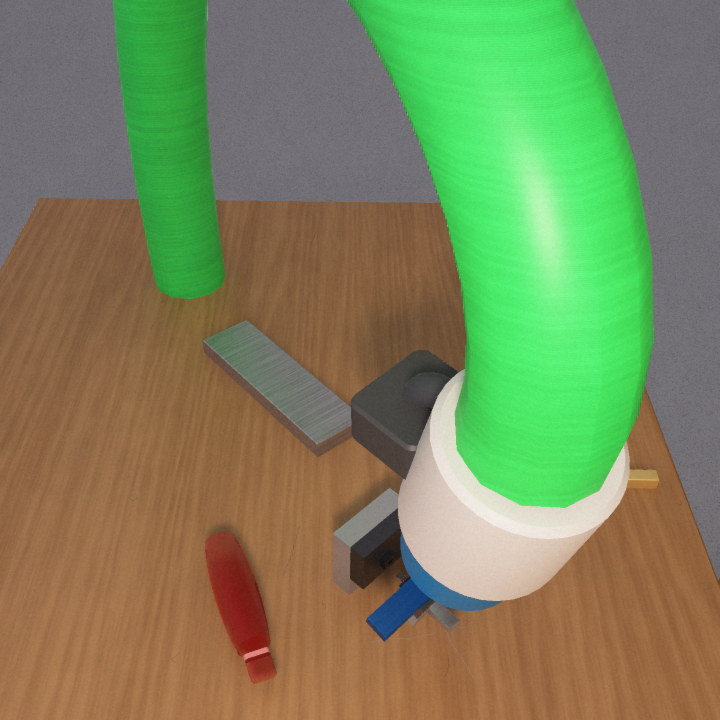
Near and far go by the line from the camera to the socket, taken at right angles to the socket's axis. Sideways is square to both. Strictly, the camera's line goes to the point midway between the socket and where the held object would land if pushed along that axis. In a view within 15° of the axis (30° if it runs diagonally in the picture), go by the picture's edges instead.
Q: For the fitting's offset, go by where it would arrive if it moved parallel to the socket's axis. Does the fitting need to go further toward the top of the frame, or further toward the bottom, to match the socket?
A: Further toward the top
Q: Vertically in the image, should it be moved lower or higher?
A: Higher
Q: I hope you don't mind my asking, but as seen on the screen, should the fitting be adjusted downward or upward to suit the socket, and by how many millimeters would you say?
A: Upward, 2.8 mm
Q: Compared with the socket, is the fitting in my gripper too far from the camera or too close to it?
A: It's too far from the camera.
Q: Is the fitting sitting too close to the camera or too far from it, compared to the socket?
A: Too far
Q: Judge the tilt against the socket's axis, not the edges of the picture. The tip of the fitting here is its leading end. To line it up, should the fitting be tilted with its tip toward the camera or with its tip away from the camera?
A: Tilt it 13° with its tip toward the camera.
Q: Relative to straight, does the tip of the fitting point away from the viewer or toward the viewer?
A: away
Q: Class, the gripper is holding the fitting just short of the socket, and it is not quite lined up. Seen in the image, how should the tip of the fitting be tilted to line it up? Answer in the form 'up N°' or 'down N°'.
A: down 4°
